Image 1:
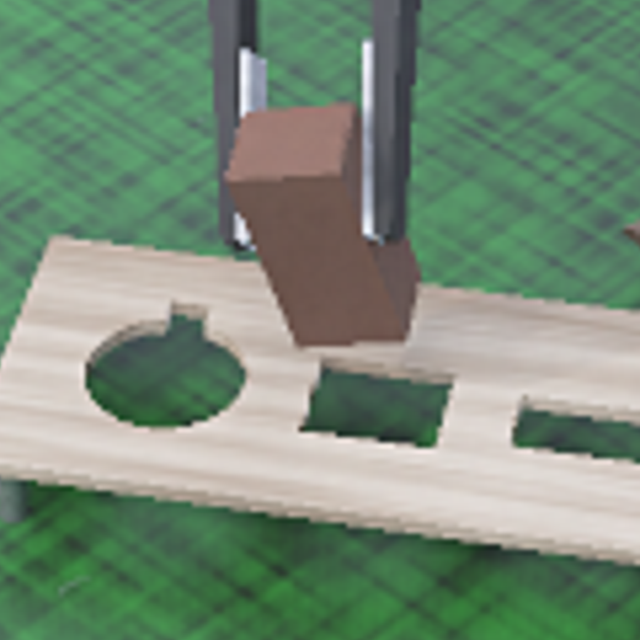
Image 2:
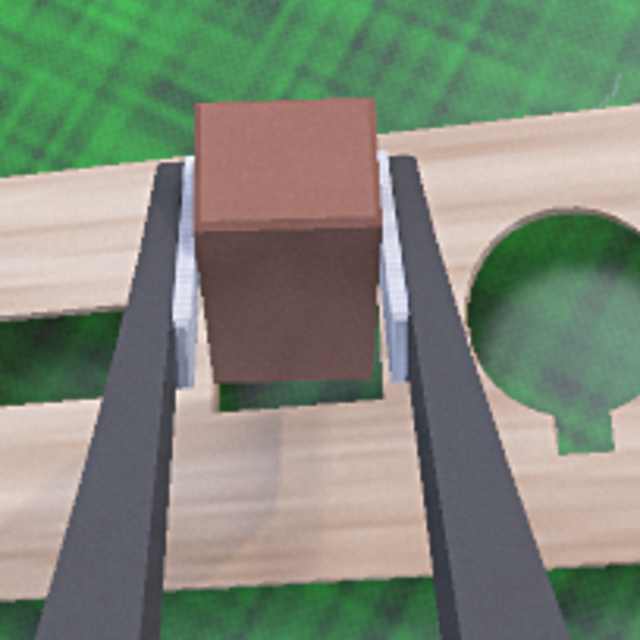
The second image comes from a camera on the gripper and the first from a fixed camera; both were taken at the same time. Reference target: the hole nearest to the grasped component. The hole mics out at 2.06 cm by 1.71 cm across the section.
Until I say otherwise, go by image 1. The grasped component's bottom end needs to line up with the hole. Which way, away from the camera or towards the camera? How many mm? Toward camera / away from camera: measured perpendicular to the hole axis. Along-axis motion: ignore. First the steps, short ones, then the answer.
Image 1: tip at (360,313), hole at (378,402)
Image 2: tip at (290,324), hole at (295,334)
Let g be the gap along the axis, d the offset away from image 1's camera, and s the offset to the right in image 1
s ≈ -2.4 mm
In image 1 it looks 13.0 mm out along the axis: 0.74 g + 0.67 d = 13.0
In image 2 it looks 1.0 mm out along the axis: 0.34 g - 0.81 d + 0.48 s = 1.0
Solving: g = 14.5 mm, d = 3.4 mm
Final answer: Towards, 3.4 mm

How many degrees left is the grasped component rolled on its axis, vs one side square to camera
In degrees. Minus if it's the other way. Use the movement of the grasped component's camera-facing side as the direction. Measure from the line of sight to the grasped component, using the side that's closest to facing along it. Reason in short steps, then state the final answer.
Across its tip, its midline runs from (310,316) to (411,310)
Square to the camera, that would run from (311,333) to (409,293)
So it's rolled about 26° left
Final answer: 26

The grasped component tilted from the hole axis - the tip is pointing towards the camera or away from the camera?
Away

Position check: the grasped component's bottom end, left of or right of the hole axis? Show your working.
Tip at (360,313), hole at (378,402)
Gap along the axis ≈ 14.6 mm
Pushed straight in, it lands at (361,387)
Its miss has a component of 16.3 px left
Scale that way ≈ 6.68 px/mm
Offset = 16.3 / 6.68 = 2.4 mm
Final answer: Left
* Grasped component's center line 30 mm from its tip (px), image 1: (304,175)
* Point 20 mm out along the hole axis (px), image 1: (377,300)
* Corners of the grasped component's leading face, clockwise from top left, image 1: (317,286), (417,280), (404,342), (303,347)
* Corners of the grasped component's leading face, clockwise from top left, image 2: (219,276), (359,272), (364,375), (219,379)
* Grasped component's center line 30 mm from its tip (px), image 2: (287,197)
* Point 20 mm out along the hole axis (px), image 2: (250,290)
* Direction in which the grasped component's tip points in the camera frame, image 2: [0.02, 0.59, 0.81]
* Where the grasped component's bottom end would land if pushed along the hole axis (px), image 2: (321,354)

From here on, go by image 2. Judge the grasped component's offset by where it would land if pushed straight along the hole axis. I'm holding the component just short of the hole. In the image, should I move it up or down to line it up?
up
